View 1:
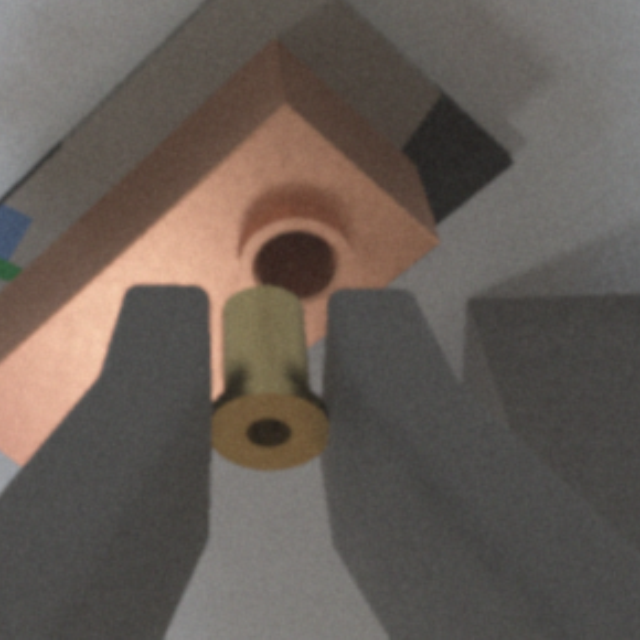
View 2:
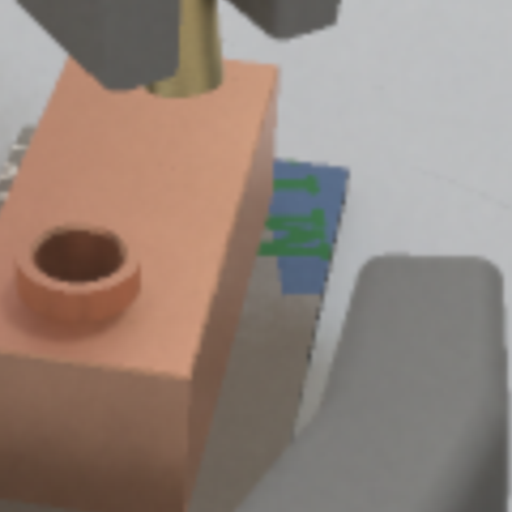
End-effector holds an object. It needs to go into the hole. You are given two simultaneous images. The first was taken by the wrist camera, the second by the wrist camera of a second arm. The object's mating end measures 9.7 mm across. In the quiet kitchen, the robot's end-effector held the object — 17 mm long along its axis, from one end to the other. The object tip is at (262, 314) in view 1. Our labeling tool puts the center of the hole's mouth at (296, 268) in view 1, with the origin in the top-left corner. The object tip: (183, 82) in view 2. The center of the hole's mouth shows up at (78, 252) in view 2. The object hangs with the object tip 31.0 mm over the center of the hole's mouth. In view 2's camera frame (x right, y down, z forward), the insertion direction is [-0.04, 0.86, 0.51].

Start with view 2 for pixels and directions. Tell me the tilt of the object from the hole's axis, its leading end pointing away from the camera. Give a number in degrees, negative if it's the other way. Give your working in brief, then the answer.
Leading end at (183, 82)
10 mm back along its center line: (176, 3)
If it were straight, that would be at (186, 10)
The difference has a component of 8.4 px farther from the camera
At about 4.38 px/mm, that's 8.4 / 4.38 = 1.9 mm
Its rear end leans asin(1.9 / 10) = 11° that way, so its leading end points closer to the camera
Answer: -11
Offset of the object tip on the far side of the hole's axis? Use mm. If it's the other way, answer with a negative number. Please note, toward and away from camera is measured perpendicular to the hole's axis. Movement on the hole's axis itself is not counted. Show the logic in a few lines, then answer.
View 2: leading end at (183, 82), hole at (78, 252)
View 1: leading end at (262, 314), hole at (296, 268)
Let g be the gap along the axis, d the offset away from view 2's camera, and s the offset to the right in view 2
s ≈ 12.5 mm
In view 2 it looks 20.3 mm out along the axis: 0.8 g + 0.6 d - 0.02 s = 20.3
In view 1 it looks -4.6 mm across the axis (right is positive): -0.67 d - 0.75 s = -4.6
Solving: g = 31.0 mm, d = -7.1 mm
Answer: -7.1
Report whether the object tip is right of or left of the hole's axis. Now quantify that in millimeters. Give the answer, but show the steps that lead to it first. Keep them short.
Leading end at (183, 82), hole at (78, 252)
Gap along the axis ≈ 31.0 mm
Pushed straight in, it lands at (175, 288)
Its miss has a component of 98.0 px right
Scale that way ≈ 7.85 px/mm
Offset = 98.0 / 7.85 = 12.5 mm
Answer: 12.5 mm right
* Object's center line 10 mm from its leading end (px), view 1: (266, 380)
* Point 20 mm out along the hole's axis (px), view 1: (307, 350)
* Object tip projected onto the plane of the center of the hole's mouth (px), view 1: (250, 189)
